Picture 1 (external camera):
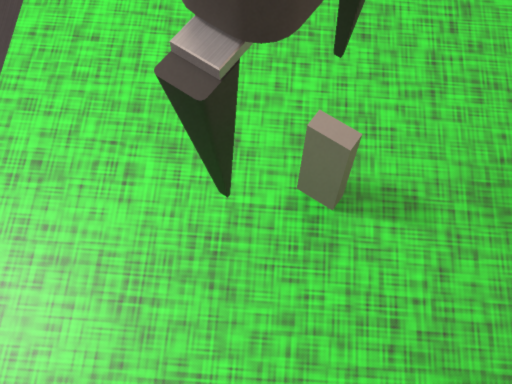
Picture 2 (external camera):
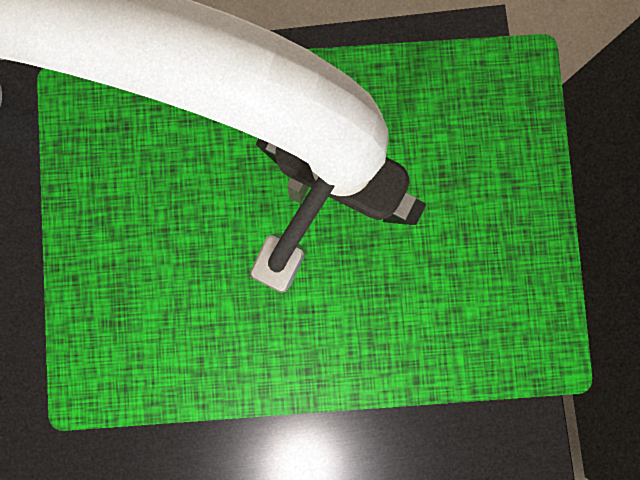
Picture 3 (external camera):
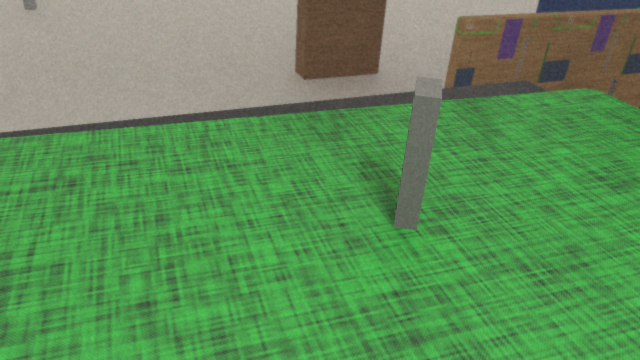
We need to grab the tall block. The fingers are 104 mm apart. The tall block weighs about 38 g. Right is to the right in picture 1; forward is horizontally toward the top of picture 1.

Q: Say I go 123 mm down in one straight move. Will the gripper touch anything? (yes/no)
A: yes
